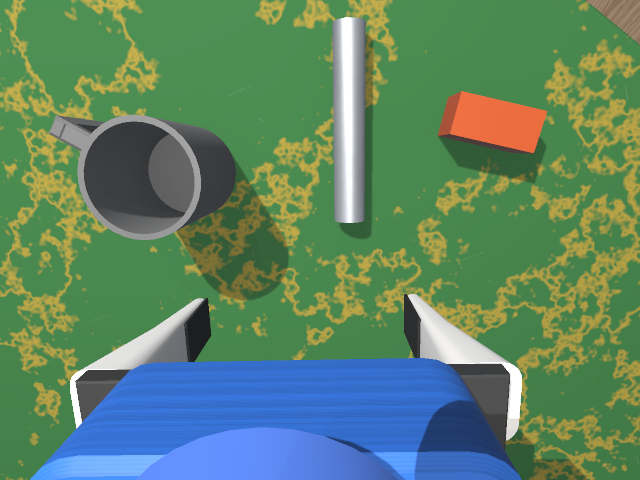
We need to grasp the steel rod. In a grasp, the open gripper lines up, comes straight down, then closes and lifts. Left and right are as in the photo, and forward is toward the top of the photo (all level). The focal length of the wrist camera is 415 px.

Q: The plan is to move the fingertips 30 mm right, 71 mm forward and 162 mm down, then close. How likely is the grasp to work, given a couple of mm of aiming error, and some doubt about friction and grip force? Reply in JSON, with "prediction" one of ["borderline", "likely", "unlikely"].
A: {"prediction": "likely"}
